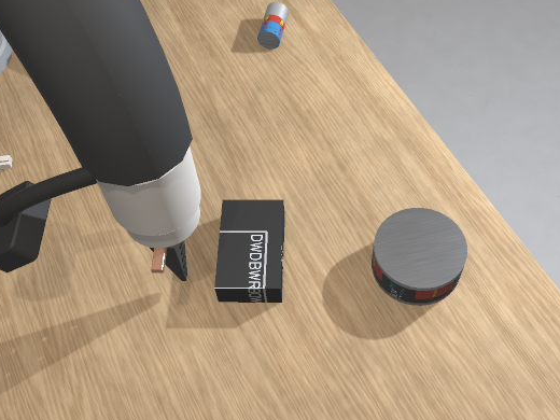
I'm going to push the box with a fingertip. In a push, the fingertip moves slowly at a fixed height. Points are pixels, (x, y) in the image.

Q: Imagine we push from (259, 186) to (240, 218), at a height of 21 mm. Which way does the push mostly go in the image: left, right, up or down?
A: down

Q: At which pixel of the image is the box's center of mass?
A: (251, 250)

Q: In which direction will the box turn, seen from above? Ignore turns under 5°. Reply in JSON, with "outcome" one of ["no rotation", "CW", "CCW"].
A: {"outcome": "CCW"}
